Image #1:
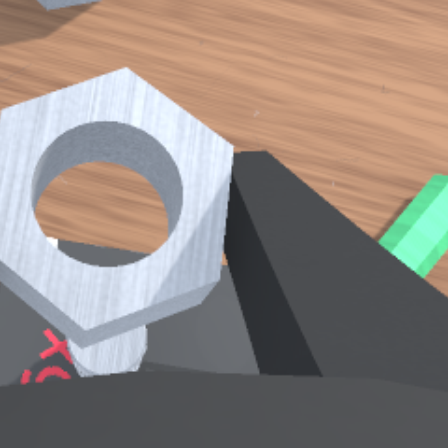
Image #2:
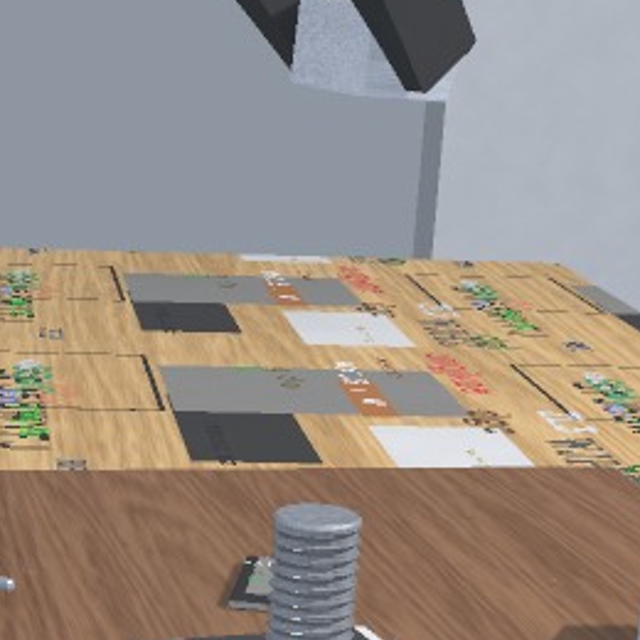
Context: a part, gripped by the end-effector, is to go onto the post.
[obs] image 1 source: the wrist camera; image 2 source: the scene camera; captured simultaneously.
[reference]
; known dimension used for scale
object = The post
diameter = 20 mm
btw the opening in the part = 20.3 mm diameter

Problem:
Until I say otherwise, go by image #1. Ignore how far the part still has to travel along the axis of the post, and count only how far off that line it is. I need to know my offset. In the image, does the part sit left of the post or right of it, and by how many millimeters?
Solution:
Left of it, 0.9 mm
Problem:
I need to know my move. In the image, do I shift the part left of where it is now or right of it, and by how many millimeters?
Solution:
Right of it, 0.9 mm
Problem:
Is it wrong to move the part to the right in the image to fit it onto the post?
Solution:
No
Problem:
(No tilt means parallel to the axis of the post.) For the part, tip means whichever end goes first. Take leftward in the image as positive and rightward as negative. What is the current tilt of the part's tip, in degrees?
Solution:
3°
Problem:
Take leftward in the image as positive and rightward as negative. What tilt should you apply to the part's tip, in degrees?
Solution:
-3°
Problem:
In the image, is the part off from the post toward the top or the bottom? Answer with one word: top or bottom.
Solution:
top
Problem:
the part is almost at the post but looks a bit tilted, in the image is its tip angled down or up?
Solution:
its tip is angled down.
